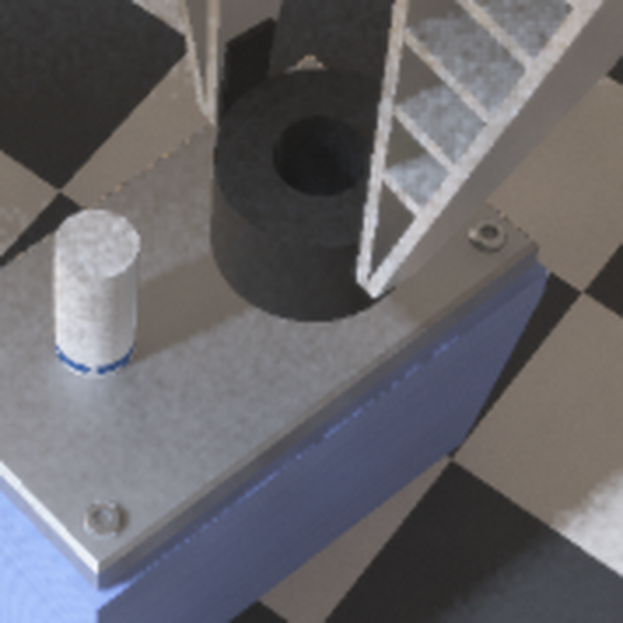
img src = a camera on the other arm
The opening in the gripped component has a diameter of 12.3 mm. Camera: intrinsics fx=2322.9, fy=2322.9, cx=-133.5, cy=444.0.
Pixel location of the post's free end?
[96, 243]
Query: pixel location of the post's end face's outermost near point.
[92, 278]
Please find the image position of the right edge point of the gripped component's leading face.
[413, 241]
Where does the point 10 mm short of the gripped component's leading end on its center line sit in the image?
[315, 196]
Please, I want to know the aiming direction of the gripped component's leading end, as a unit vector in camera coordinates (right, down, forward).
[0.11, 0.44, 0.89]
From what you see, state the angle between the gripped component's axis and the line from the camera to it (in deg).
31 deg
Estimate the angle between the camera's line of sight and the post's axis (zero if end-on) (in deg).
36 deg
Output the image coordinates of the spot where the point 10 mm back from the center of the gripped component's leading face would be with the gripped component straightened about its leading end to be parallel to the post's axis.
[317, 191]
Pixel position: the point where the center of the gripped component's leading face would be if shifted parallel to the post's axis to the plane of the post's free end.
[310, 241]
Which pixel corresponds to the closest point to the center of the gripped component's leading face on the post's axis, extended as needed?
[96, 237]
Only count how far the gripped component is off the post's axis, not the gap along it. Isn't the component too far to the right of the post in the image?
Yes
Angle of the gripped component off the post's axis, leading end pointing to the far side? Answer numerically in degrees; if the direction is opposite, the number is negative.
+5
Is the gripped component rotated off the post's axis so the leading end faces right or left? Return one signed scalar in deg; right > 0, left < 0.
+1
